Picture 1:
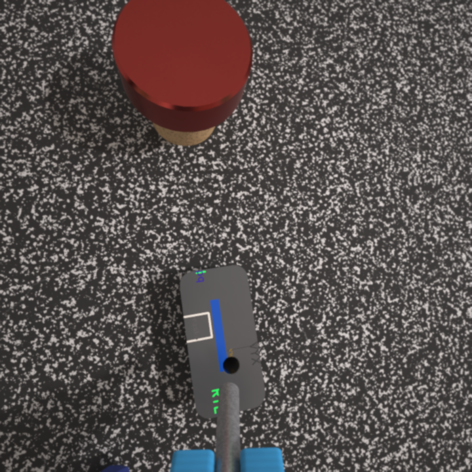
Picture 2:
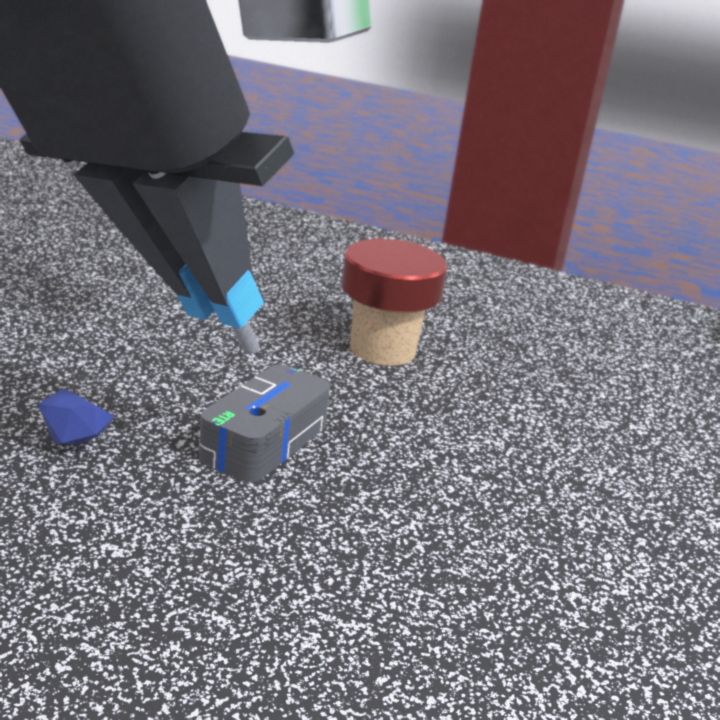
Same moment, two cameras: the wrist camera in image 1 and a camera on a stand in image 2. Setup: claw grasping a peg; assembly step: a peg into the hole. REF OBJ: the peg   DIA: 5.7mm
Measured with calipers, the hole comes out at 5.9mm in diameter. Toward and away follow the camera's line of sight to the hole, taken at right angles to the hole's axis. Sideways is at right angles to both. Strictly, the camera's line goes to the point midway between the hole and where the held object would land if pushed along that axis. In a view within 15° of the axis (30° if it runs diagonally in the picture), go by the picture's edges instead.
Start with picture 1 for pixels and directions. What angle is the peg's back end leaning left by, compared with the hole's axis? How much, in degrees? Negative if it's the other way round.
19
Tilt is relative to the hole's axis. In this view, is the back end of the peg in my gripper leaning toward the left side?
Yes
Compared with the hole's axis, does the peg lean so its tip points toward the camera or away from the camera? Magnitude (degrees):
toward, 20 degrees
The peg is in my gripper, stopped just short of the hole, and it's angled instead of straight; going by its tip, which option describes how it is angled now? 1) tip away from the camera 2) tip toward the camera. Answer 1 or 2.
2
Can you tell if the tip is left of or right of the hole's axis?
left
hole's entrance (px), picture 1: (231, 365)
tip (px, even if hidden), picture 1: (228, 388)
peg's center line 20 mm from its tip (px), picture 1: (227, 457)
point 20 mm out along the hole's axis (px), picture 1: (241, 384)
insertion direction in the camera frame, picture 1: [-0.16, 0.13, 0.98]
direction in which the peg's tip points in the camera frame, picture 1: [-0.01, -0.31, 0.95]
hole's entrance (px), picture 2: (257, 411)
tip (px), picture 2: (252, 349)
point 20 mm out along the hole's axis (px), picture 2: (261, 359)
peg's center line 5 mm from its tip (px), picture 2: (247, 339)
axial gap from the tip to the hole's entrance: 22.0 mm
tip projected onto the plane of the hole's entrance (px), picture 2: (247, 407)
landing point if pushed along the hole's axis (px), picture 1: (220, 367)
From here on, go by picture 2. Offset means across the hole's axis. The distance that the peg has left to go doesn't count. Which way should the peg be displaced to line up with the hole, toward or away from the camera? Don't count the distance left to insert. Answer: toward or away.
toward
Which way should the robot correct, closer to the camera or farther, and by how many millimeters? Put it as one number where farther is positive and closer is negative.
-2.3 mm
